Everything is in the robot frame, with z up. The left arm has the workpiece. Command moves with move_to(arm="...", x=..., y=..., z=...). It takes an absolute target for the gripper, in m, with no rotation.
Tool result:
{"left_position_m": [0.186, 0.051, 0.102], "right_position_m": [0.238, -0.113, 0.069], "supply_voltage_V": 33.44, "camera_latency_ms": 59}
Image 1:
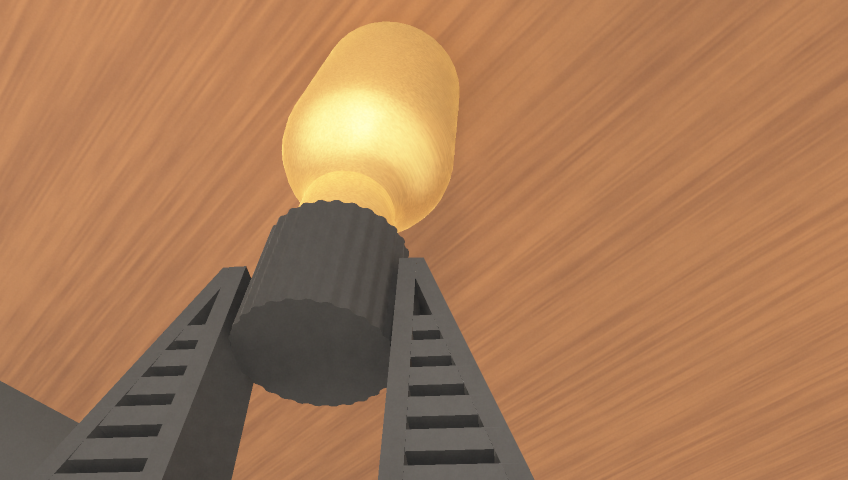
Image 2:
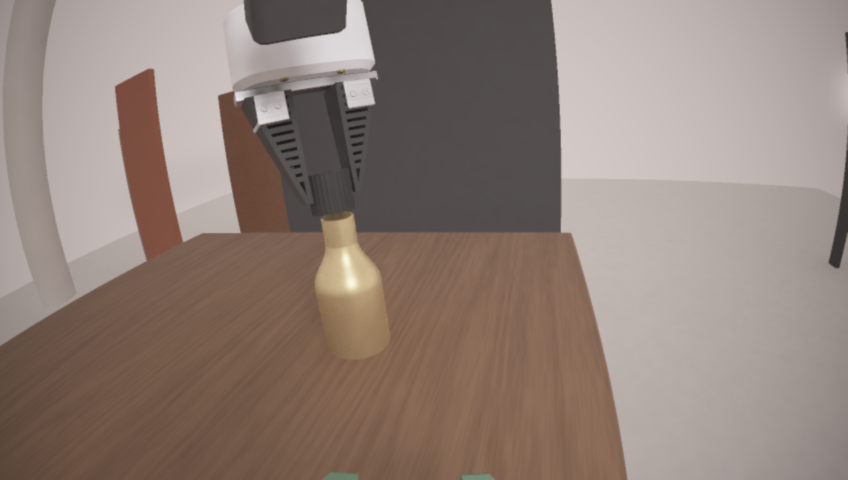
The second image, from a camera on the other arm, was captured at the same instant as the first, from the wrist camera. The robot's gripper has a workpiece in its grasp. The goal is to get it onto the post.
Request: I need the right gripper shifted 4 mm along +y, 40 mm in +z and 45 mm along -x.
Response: move_to(arm="right", x=0.193, y=-0.109, z=0.109)
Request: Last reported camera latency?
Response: 59 ms
